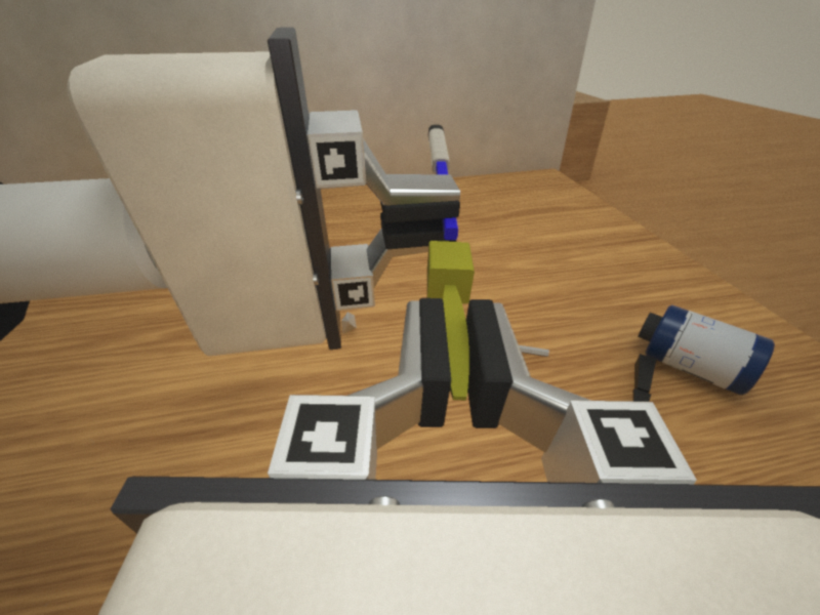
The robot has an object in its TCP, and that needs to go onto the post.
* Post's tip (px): (451, 233)
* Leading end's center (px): (447, 258)
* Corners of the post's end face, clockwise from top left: (445, 227), (458, 228), (457, 239), (444, 239)
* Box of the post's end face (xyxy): [444, 227, 458, 239]
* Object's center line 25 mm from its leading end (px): (451, 304)
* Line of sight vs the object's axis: 34°
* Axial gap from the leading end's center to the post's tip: 10.6 mm
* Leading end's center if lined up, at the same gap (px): (453, 249)
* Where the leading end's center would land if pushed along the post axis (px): (445, 242)
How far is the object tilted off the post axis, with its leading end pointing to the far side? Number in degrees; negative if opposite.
1
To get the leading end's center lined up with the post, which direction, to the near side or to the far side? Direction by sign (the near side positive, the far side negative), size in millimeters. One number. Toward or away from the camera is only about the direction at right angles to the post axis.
3.2
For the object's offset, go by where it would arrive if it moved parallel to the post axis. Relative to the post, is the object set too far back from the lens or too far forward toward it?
Too far back from the lens, 3.2 mm.
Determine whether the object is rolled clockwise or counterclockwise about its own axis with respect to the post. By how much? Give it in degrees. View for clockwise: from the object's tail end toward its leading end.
2° clockwise
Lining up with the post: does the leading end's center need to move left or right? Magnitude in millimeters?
2.6 mm right
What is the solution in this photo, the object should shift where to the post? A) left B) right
B
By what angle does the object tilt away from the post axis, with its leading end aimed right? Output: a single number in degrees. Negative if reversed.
1
